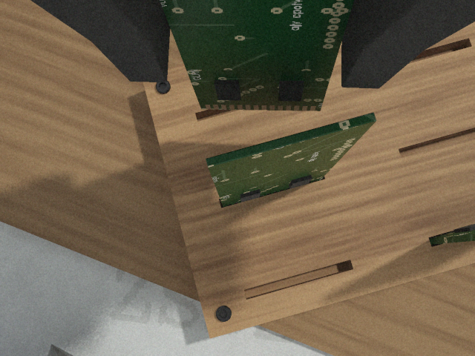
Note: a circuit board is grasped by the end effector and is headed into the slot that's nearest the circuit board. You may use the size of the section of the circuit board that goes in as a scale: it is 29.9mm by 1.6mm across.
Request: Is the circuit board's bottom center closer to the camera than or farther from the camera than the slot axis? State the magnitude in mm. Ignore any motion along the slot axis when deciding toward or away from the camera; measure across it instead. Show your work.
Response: Bottom at (260, 107), slot at (246, 103)
Gap along the axis ≈ 21.6 mm
Pushed straight in, it lands at (258, 128)
Its miss has a component of 24.7 px closer to the camera
Scale that way ≈ 3.28 px/mm
Offset = 24.7 / 3.28 = 7.5 mm
So: Closer, 7.5 mm
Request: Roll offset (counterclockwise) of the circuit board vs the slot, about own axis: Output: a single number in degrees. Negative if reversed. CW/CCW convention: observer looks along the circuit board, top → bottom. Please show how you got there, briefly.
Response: Across its bottom, its midline runs from (201, 106) to (320, 108)
Matched to the slot, that would run from (203, 123) to (317, 91)
So it's rolled about 18° clockwise
So: -18
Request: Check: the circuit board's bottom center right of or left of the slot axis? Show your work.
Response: Bottom at (260, 107), slot at (246, 103)
Gap along the axis ≈ 21.6 mm
Pushed straight in, it lands at (258, 128)
Its miss has a component of 12.7 px right
Scale that way ≈ 3.4 px/mm
Offset = 12.7 / 3.4 = 3.7 mm
So: Right
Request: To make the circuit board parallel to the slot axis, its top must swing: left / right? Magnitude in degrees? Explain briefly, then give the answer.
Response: Bottom at (260, 107)
50 mm back along its center line: (256, 4)
If it were straight, that would be at (270, 15)
The difference has a component of 14.8 px left
At about 6.31 px/mm, that's 14.8 / 6.31 = 2.3 mm
Its top leans asin(2.3 / 50) = 3° that way, so its bottom points right
So: Right, 3°
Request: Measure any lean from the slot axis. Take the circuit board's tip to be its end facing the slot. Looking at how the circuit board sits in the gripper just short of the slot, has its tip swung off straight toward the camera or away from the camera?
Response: Its tip has swung 2° toward the camera.
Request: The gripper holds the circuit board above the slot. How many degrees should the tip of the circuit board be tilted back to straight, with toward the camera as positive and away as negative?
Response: -2°
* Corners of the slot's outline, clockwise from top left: (195, 113), (296, 85), (298, 93), (197, 121)
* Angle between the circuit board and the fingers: 4°
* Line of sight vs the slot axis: 17°
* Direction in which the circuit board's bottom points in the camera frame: [0.06, 0.20, 0.98]
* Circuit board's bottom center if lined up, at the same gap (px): (247, 78)
